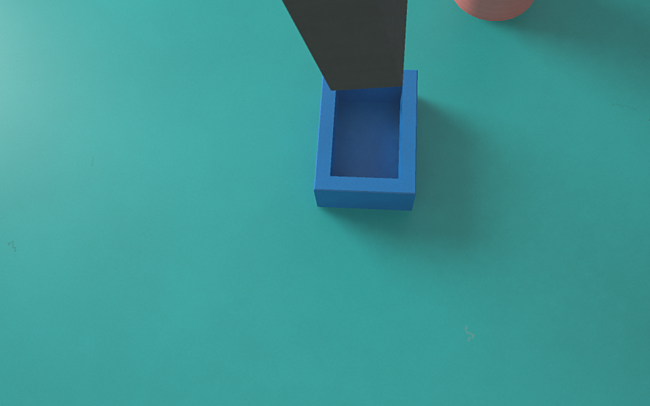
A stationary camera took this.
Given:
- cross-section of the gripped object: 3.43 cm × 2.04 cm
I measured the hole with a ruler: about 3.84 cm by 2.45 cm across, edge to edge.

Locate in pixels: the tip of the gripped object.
(370, 35)

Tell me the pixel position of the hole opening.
(367, 127)

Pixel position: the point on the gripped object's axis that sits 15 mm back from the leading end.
(358, 2)

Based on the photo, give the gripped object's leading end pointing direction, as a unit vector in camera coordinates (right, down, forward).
[0.28, 0.32, 0.91]

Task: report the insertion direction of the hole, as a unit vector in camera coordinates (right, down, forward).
[0.06, 0.33, 0.94]

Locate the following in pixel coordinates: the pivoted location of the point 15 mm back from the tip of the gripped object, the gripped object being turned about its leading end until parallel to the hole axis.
(371, 1)

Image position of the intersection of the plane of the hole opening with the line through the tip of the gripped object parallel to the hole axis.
(368, 111)

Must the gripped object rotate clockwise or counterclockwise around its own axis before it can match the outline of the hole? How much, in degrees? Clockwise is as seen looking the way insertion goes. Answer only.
Counterclockwise, 2°

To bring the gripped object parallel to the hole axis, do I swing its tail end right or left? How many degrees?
Right, 13°

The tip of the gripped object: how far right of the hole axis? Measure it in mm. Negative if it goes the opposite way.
0.3

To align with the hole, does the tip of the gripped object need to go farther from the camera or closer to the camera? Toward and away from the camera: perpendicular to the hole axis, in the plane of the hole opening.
Closer

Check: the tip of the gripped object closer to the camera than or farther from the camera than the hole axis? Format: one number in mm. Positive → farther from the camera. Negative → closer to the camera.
6.6
